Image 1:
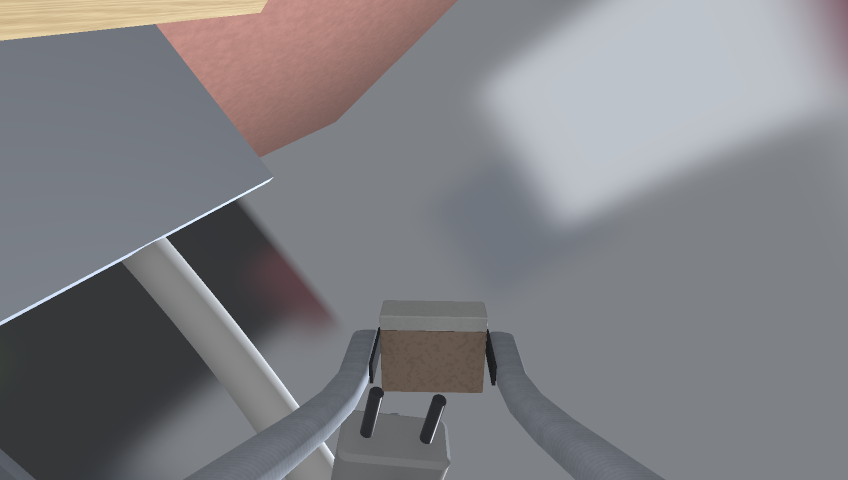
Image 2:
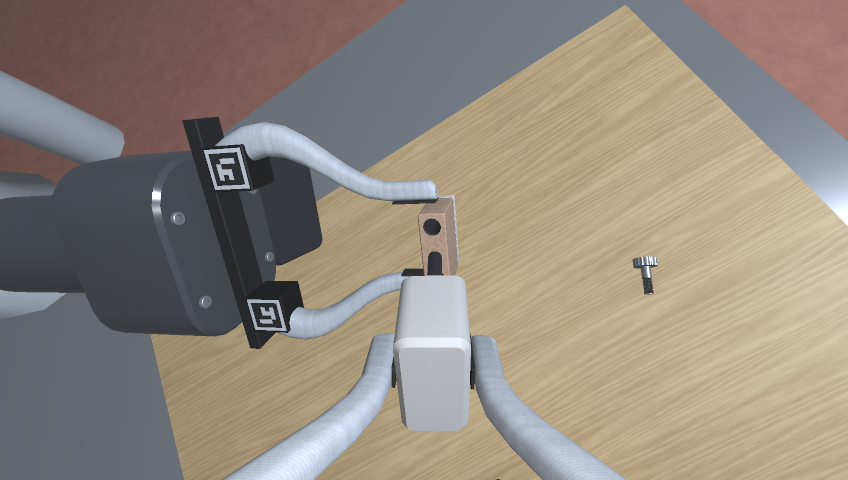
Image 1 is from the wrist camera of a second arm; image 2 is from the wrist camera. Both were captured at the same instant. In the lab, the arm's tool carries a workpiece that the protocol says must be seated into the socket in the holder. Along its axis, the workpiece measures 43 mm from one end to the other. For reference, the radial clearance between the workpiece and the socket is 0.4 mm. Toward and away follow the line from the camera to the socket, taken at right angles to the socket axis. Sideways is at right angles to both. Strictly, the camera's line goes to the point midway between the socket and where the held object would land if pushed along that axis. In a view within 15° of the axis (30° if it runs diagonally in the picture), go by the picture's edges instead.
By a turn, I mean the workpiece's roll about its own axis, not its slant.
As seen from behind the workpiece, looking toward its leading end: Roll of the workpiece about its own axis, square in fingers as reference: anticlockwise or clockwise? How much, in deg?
Anticlockwise, 2°
